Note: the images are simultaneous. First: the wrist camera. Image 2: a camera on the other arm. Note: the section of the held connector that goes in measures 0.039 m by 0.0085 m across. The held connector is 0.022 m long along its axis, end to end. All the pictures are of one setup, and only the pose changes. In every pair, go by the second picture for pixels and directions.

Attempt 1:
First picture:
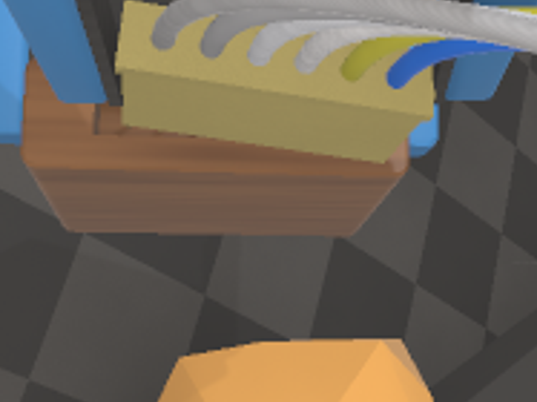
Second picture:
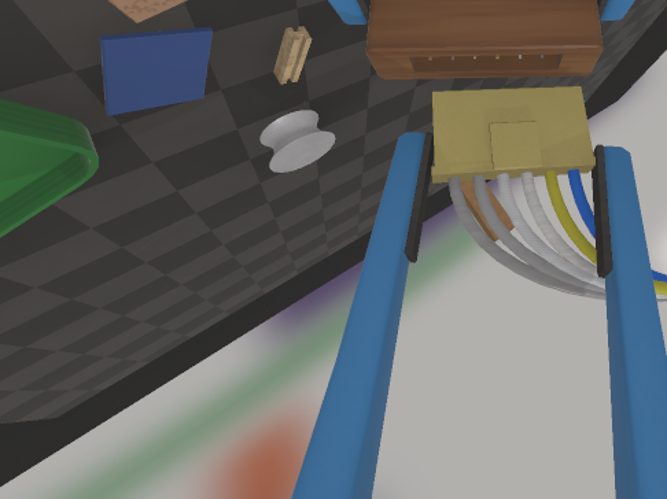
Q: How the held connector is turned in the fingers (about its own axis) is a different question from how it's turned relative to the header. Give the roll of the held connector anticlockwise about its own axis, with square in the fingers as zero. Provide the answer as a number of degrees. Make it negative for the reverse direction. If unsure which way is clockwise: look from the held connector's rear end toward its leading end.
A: -6
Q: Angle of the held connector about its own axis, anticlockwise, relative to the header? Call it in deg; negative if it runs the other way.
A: -6
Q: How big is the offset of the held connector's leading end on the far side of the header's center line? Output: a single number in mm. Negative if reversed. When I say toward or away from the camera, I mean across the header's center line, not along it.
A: 4

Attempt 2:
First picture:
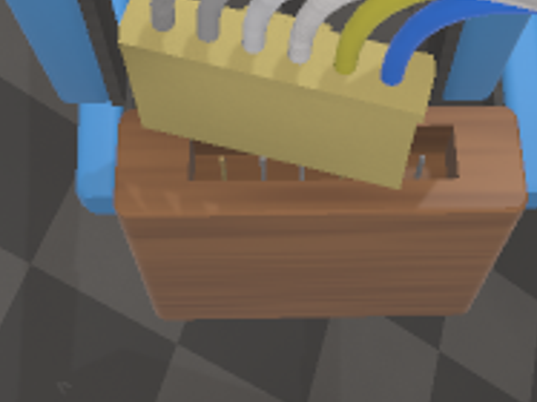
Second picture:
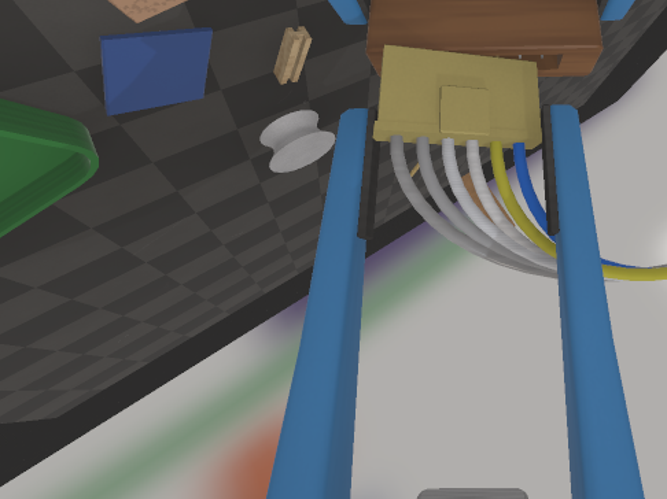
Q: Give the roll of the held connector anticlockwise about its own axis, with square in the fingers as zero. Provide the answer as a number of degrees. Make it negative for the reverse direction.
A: -16
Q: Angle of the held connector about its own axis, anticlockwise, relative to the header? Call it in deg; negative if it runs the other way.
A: -16
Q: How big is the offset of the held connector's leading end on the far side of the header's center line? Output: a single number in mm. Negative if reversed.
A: -3
